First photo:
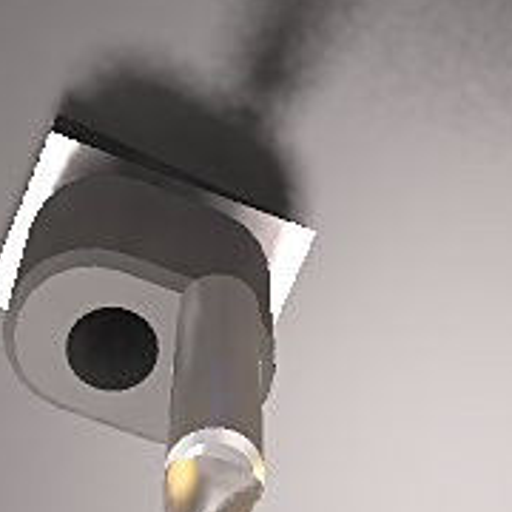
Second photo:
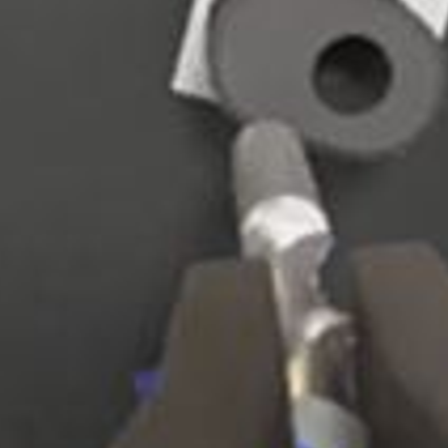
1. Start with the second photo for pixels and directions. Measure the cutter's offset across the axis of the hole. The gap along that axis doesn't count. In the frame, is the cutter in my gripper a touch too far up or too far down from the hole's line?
down
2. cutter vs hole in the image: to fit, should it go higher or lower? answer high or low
high
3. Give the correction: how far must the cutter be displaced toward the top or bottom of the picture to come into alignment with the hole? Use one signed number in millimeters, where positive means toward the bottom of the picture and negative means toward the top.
-10 mm
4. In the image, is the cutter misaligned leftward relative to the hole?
Yes
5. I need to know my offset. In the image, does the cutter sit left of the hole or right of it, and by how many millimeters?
Left of it, 12 mm
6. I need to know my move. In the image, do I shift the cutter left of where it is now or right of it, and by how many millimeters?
Right of it, 12 mm
